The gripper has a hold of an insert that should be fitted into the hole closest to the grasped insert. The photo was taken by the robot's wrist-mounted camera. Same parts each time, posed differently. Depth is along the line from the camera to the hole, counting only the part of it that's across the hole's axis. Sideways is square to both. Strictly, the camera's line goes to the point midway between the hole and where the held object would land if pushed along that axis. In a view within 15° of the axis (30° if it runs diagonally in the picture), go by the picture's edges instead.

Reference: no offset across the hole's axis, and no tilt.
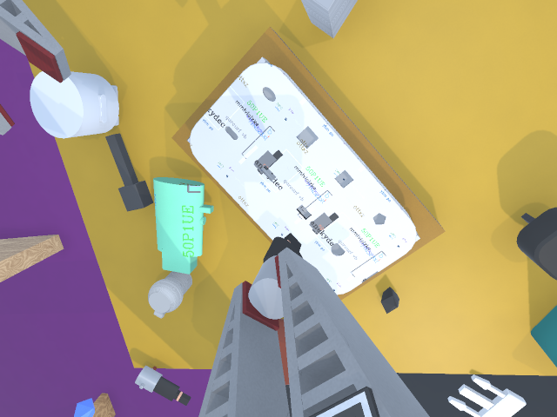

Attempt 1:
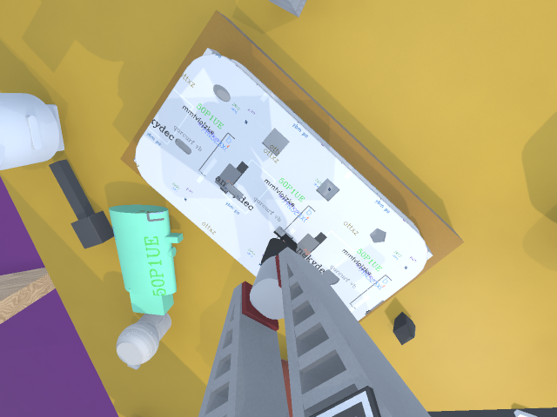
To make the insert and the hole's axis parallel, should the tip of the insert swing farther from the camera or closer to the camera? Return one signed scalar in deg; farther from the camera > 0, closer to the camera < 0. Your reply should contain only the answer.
-1
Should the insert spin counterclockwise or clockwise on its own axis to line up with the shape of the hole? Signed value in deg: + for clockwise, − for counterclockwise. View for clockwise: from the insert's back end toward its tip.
-2
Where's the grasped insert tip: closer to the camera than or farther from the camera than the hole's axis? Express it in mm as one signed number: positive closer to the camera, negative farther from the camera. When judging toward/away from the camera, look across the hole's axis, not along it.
-1.5
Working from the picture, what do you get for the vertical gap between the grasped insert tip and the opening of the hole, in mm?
0.8

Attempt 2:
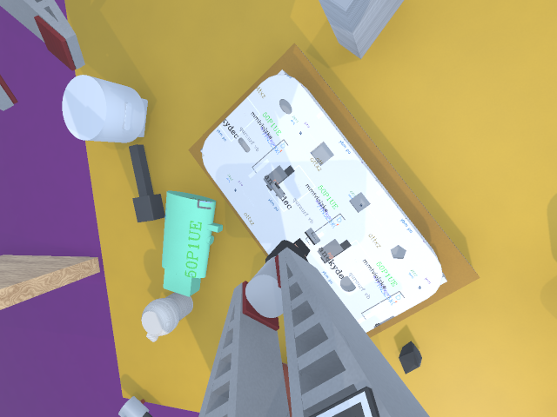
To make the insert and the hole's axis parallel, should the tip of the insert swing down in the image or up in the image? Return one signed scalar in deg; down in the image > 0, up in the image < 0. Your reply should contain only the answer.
6
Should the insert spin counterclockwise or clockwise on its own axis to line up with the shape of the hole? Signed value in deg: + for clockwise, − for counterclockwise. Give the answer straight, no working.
2
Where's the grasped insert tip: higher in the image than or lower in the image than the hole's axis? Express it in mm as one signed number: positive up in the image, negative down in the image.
0.0
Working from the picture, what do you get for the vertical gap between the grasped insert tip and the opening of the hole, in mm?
23.3
